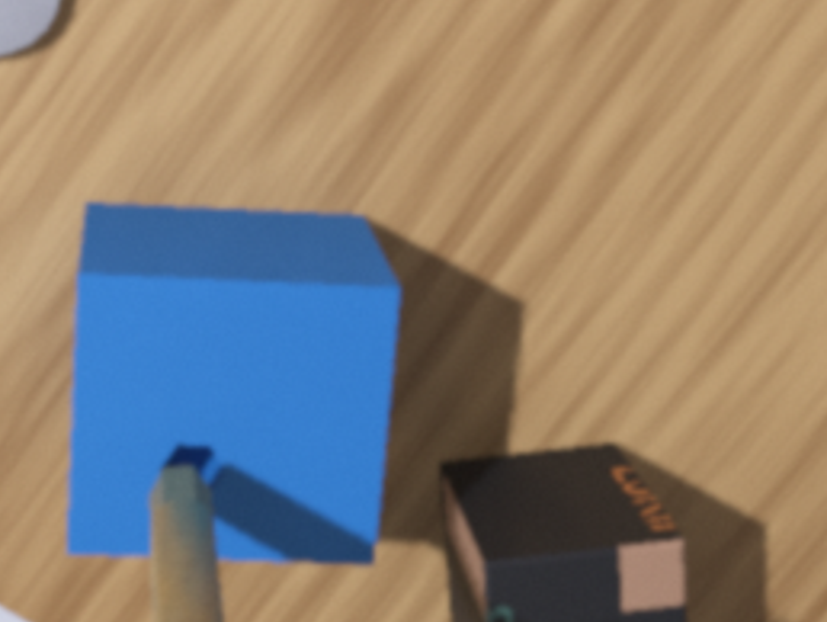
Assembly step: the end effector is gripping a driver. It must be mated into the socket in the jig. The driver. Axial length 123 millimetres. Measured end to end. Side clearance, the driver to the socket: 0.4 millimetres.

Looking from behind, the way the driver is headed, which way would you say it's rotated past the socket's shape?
Counterclockwise.
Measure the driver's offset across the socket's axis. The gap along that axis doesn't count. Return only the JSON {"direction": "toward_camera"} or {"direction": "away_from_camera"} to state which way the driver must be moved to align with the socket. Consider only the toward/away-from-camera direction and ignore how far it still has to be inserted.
{"direction": "away_from_camera"}
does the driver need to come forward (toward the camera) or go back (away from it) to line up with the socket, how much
back, 0.9 mm
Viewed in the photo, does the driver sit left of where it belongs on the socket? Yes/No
Yes
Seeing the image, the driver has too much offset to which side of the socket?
The left
